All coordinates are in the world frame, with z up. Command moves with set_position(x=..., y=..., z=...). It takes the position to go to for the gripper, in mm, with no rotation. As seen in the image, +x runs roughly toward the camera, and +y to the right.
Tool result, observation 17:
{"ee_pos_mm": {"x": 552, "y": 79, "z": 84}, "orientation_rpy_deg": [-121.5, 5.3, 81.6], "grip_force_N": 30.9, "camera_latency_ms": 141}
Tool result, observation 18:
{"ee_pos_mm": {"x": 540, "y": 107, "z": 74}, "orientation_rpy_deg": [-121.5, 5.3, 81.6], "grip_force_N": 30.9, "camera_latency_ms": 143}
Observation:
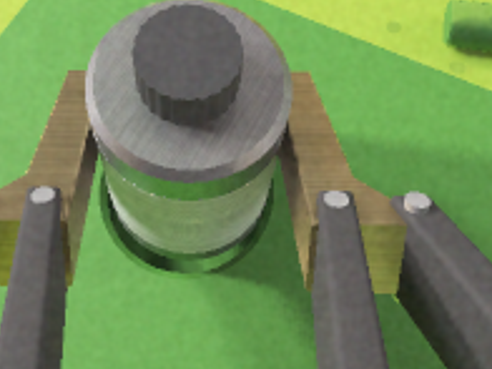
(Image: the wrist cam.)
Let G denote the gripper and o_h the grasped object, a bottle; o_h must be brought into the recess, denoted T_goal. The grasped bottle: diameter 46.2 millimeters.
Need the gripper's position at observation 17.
{"x": 552, "y": 79, "z": 84}
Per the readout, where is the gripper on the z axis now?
74 mm
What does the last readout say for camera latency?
143 ms
